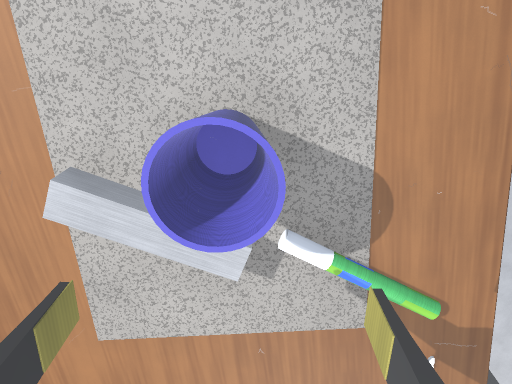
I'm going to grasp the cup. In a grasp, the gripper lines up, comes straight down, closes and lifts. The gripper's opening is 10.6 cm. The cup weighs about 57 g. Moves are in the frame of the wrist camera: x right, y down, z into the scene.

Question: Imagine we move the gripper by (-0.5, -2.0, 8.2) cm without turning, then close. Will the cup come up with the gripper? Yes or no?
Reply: No
